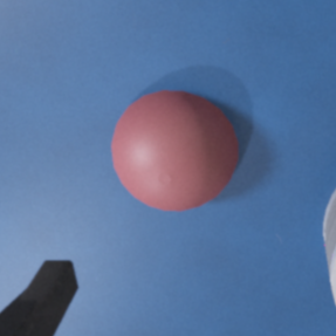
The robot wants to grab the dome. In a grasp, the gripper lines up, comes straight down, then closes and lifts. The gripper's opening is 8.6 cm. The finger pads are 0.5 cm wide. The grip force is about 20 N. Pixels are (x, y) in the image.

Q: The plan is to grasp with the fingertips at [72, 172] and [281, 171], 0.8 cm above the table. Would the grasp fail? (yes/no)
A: no
